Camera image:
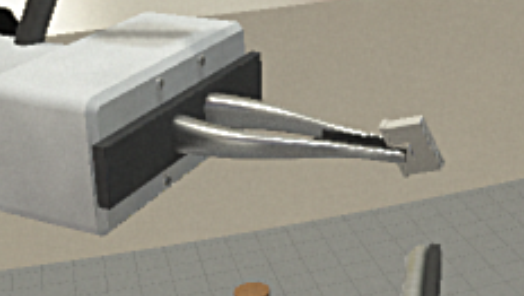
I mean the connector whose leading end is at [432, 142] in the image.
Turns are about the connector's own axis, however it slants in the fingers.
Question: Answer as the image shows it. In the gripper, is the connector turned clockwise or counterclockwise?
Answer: counterclockwise
